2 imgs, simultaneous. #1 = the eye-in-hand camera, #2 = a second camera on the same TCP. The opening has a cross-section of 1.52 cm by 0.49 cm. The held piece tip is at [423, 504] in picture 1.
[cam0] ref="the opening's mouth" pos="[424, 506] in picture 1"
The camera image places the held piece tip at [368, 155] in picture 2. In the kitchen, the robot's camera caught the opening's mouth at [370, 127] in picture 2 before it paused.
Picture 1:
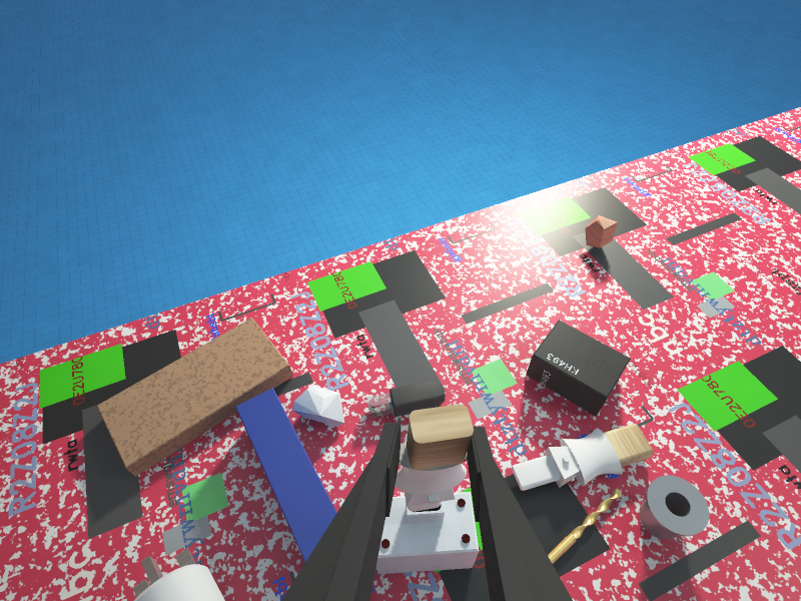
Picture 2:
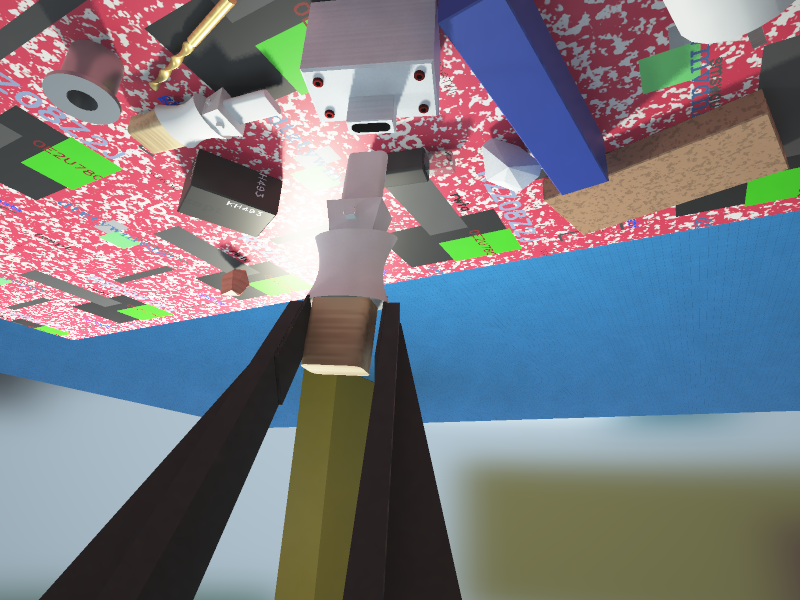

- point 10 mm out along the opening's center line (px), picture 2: [368, 148]
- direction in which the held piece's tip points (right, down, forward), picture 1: [-0.03, 0.64, 0.77]
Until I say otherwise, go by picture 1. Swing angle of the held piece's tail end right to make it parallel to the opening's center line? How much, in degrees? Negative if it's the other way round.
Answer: -3
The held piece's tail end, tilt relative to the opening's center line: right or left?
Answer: right
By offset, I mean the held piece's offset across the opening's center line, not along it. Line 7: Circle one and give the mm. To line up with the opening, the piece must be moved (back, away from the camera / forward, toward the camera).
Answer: Back, away from the camera, 5 mm
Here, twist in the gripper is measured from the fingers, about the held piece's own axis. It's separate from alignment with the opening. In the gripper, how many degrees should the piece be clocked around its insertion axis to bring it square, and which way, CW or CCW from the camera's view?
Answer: 13° CW
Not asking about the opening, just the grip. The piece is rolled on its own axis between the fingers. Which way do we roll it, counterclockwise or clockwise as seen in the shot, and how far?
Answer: Clockwise, 13°
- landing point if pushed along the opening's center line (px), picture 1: [423, 516]
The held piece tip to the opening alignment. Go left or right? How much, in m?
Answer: right, 0.001 m
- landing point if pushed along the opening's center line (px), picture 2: [371, 118]
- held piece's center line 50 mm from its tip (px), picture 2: [348, 282]
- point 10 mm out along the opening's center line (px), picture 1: [425, 498]
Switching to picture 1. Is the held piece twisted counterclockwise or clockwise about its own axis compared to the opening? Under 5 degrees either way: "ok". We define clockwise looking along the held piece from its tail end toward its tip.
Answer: counterclockwise
